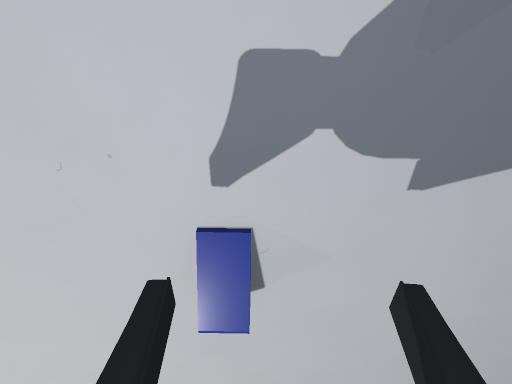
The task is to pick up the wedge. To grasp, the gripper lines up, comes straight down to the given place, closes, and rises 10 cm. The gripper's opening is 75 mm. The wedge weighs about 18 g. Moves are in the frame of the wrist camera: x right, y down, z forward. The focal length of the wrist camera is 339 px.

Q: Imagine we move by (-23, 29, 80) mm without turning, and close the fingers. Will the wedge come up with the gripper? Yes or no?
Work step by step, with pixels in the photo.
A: Open fingertips: (167, 300) and (297, 302)
Their height above the table: 6 mm
Way in: clear.
The fingers overlap it by 21 mm from their tips.
Width at the pads: 26 mm
Once gripped, the pads press on it head-on.
Weight: about 18 g
Center of mass: (225, 284), 17 mm horizontally from the middle of where it's gripped
The pads can hold that.
Answer: Yes
